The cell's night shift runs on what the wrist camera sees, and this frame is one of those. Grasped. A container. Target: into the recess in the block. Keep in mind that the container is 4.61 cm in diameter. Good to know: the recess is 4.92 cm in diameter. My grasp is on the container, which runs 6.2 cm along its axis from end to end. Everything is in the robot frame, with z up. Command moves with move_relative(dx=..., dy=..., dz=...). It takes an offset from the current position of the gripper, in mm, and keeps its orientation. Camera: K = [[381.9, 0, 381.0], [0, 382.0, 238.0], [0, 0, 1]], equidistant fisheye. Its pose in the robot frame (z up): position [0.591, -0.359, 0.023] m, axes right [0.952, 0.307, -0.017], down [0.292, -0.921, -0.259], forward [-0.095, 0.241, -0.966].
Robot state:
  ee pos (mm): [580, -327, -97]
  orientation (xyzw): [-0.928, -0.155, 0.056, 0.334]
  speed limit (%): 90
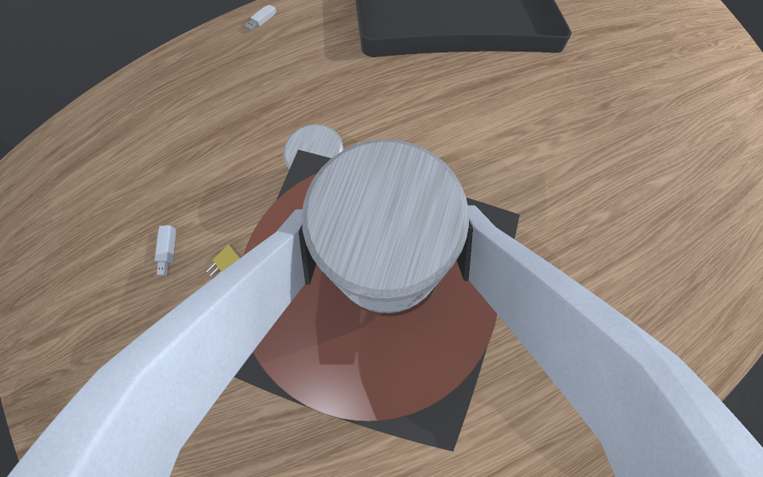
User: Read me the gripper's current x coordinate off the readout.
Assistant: 580 mm
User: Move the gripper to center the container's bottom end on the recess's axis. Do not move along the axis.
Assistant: move_relative(dx=1, dy=1, dz=0)
